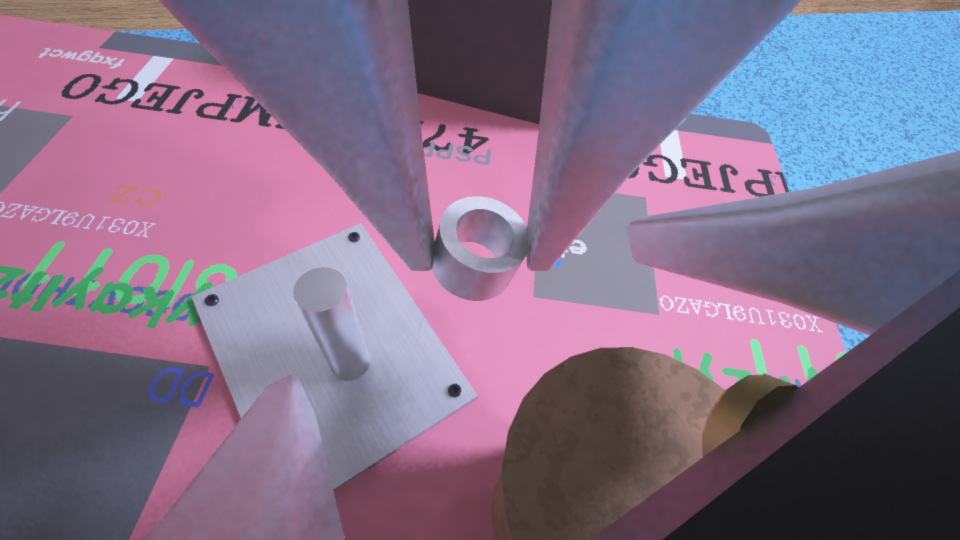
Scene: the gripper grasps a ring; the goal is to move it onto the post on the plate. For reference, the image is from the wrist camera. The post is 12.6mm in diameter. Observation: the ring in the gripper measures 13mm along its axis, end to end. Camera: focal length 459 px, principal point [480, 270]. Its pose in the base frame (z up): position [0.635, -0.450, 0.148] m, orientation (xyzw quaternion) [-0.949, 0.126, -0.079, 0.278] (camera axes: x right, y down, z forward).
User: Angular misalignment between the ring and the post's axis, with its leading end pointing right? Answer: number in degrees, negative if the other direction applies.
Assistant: -8.9
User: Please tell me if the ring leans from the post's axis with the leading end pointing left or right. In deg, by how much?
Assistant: 8.9 deg left
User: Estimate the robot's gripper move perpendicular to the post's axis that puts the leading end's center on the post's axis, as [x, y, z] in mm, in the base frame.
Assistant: [-36.8, 4.2, 0.0]
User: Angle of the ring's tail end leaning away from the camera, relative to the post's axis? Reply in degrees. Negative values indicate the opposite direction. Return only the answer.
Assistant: -3.1
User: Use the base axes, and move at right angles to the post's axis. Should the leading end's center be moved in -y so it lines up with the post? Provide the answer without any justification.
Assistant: no
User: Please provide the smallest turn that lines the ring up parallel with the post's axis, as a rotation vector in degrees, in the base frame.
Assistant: [-4, -9, 0]
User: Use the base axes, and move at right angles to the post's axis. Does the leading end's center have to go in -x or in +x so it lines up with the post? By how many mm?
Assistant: 37 mm -x
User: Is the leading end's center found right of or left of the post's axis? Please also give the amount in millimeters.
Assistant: 37 mm right
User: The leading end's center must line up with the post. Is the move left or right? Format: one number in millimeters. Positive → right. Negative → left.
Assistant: -37
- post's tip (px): [320, 288]
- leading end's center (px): [472, 264]
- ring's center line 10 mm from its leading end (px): [481, 241]
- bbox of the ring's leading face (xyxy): [430, 230, 512, 301]
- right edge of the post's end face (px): [346, 285]
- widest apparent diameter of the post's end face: 55 px
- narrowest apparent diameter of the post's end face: 43 px
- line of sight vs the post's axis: 33.5 deg
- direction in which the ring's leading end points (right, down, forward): [-0.24, 0.52, 0.82]
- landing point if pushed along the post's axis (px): [470, 273]
